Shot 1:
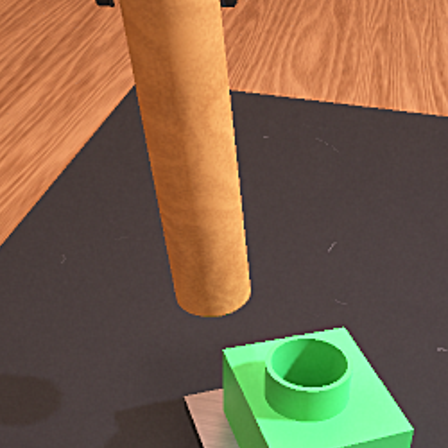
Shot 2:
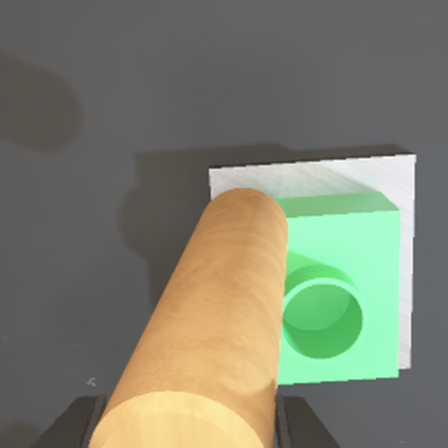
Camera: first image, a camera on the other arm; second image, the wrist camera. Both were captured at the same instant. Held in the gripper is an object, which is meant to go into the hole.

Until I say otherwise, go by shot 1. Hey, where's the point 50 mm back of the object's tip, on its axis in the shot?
[195, 170]

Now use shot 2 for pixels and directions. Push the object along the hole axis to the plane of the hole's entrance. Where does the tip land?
[243, 222]

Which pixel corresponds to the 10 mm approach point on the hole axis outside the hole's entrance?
[326, 334]

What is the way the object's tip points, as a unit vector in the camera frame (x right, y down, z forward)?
[0.11, -0.37, 0.92]

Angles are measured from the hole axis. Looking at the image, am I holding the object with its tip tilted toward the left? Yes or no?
No

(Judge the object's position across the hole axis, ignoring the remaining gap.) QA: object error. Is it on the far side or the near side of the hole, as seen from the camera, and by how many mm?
Near side, 38.6 mm

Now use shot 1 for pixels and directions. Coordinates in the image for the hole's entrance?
[309, 362]

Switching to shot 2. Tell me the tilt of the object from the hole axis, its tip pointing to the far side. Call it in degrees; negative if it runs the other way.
0

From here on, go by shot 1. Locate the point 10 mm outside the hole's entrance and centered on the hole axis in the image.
[311, 338]

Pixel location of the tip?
[214, 297]

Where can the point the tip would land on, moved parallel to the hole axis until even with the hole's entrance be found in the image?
[214, 315]

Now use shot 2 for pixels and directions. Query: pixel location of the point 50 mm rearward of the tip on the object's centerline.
[226, 292]

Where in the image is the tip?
[244, 229]

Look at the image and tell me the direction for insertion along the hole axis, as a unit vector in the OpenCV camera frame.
[0.00, -0.34, 0.94]

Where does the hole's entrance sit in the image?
[322, 322]

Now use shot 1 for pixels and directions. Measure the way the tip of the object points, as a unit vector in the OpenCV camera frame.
[0.00, 0.73, 0.69]
